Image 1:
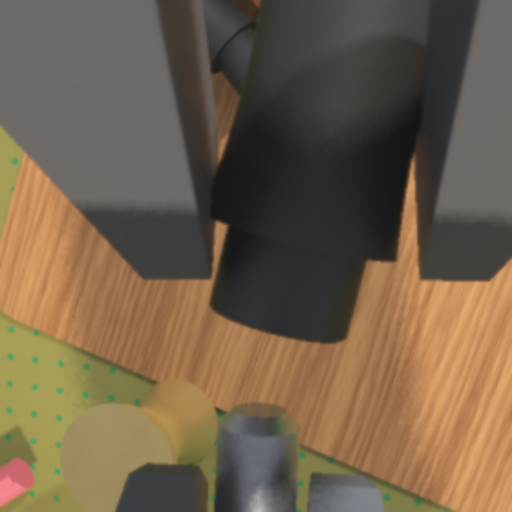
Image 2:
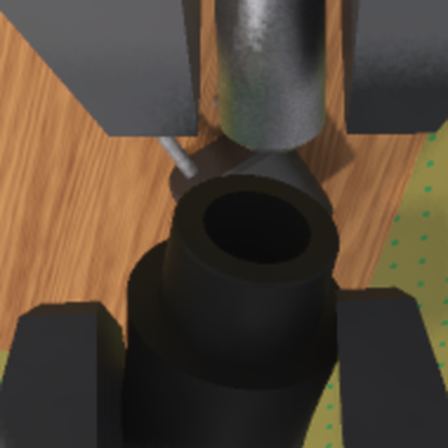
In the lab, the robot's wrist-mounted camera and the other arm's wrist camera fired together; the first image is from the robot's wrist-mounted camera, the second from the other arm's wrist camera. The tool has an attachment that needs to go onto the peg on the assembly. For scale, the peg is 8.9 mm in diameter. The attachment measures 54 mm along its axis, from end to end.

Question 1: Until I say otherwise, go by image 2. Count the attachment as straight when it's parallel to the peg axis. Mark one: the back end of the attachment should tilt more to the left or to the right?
right
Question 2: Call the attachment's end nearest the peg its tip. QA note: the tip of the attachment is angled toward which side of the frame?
Right
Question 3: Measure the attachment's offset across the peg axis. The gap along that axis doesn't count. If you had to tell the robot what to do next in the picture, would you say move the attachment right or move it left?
I'd say move it right.
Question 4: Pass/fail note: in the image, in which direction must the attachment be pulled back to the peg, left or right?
Right
